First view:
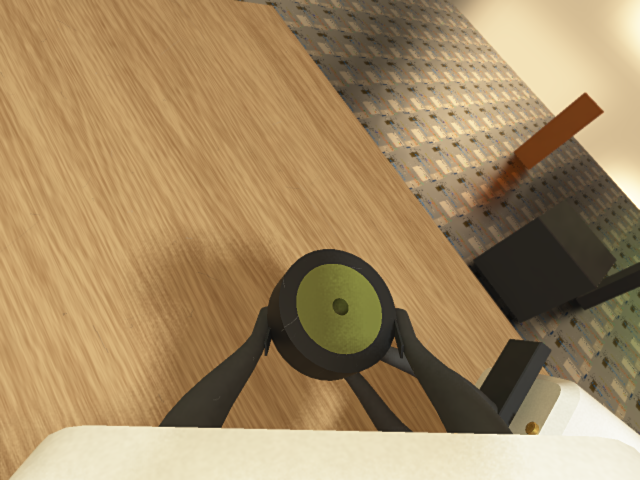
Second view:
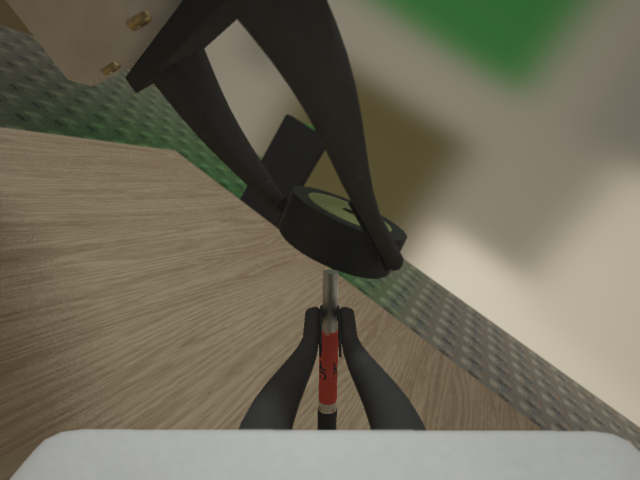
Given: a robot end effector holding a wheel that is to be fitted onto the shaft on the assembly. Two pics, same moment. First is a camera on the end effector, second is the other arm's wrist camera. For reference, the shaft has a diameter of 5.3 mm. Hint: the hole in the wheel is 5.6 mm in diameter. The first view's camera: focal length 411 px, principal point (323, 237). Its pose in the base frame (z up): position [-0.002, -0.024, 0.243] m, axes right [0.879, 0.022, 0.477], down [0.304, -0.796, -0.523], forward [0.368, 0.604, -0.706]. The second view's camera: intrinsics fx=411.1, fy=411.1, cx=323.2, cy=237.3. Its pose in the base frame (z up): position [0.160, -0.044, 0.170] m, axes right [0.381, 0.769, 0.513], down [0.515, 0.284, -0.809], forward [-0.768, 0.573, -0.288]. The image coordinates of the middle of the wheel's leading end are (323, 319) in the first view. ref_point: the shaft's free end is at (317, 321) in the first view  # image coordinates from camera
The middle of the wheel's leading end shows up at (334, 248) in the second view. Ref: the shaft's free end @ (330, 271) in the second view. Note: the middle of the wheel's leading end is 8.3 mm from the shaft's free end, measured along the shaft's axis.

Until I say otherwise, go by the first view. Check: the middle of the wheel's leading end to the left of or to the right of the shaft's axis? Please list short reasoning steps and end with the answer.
Leading end at (323, 319), shaft at (317, 321)
Gap along the axis ≈ 8.3 mm
Pushed straight on, it lands at (321, 321)
Its miss has a component of 4.1 px to the right
Scale that way ≈ 2.77 px/mm
Offset = 4.1 / 2.77 = 1.5 mm
=> right
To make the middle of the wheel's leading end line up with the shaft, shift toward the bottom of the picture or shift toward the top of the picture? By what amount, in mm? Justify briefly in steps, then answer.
Leading end at (323, 319), shaft at (317, 321)
Gap along the axis ≈ 8.3 mm
Pushed straight on, it lands at (321, 321)
Its miss has a component of 0.1 px toward the top of the picture
Scale that way ≈ 2.84 px/mm
Offset = 0.1 / 2.84 = 0.0 mm
=> 0.0 mm
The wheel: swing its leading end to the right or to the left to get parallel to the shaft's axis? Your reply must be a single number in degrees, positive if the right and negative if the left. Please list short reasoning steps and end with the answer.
Leading end at (323, 319)
10 mm back along its center line: (335, 310)
If it were straight, that would be at (326, 317)
The difference has a component of 9.1 px to the right
At about 3.12 px/mm, that's 9.1 / 3.12 = 2.9 mm
Its tail end leans asin(2.9 / 10) = 17° that way, so its leading end points to the left
=> 17
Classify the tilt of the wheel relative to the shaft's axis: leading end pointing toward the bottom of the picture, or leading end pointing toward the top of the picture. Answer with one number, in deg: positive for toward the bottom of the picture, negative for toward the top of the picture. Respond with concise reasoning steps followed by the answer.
Leading end at (323, 319)
10 mm back along its center line: (335, 310)
If it were straight, that would be at (326, 317)
The difference has a component of 7.4 px toward the top of the picture
At about 3.19 px/mm, that's 7.4 / 3.19 = 2.3 mm
Its tail end leans asin(2.3 / 10) = 13° that way, so its leading end points toward the bottom of the picture
=> 13
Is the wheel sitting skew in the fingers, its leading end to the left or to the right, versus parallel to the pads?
left
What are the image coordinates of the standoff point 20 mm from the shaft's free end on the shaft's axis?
(322, 317)
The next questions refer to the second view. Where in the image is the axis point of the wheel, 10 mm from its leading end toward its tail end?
(345, 221)
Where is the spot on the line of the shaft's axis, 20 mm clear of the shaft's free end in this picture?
(332, 213)
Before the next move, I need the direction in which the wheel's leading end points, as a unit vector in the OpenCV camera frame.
[-0.38, 0.88, 0.27]
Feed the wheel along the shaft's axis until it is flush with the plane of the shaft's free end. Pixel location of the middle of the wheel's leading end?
(333, 272)
